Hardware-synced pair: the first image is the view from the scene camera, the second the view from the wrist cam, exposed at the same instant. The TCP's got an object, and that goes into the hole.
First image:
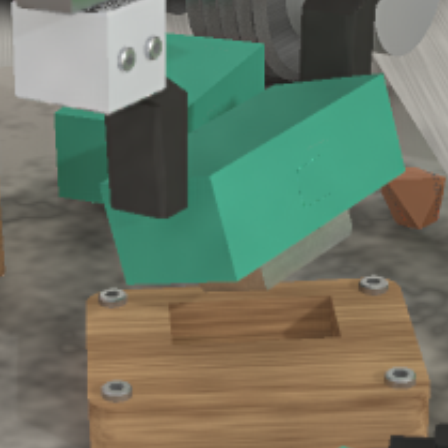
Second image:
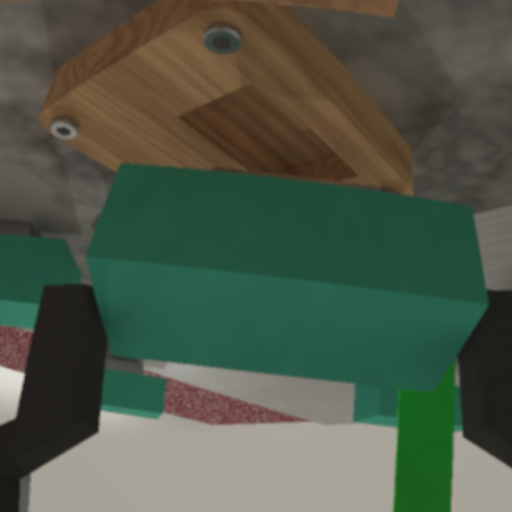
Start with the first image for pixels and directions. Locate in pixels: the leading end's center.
(278, 263)

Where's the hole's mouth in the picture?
(252, 319)

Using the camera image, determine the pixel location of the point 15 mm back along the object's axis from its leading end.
(260, 191)

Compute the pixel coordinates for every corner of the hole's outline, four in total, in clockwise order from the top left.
(168, 303), (330, 295), (341, 337), (172, 345)

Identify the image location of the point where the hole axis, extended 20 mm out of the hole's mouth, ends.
(252, 227)

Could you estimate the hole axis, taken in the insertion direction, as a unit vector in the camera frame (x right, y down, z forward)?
[0.06, 0.86, 0.50]

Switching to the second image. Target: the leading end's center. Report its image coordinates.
(292, 206)

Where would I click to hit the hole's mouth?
(272, 146)

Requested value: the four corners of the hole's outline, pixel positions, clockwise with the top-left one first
(176, 117), (259, 80), (358, 175), (282, 197)

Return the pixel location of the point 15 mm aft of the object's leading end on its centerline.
(286, 268)

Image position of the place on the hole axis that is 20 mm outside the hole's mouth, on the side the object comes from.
(262, 239)

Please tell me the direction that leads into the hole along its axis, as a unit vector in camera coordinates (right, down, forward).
[0.08, -0.95, 0.29]

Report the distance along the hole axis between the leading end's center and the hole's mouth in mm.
11.1 mm

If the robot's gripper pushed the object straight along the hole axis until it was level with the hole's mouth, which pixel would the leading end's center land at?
(296, 157)

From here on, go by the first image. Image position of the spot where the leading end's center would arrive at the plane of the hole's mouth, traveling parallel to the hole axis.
(278, 314)

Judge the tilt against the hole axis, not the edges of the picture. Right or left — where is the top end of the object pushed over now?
It is pushed over to the left.

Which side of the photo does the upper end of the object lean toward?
The left.

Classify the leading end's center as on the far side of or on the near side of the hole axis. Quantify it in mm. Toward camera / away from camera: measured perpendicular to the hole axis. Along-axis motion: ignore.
2.4 mm to the far side

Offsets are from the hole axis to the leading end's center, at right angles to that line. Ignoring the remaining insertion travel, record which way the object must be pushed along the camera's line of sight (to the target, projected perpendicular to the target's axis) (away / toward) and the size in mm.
Toward, 2.4 mm

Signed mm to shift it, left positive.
5.1 mm

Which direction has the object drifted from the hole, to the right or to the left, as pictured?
It has drifted to the right.

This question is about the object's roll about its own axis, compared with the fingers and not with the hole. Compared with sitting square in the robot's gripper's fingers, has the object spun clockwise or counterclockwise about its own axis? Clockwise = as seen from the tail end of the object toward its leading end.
clockwise

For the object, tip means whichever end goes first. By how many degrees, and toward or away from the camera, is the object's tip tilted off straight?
8 degrees, toward the camera.

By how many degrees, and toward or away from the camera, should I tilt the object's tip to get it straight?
8 degrees, away from the camera.

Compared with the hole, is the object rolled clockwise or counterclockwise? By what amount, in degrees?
51° counterclockwise

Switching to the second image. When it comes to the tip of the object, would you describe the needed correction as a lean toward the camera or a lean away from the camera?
Toward

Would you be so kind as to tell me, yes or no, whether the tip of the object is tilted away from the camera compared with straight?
Yes
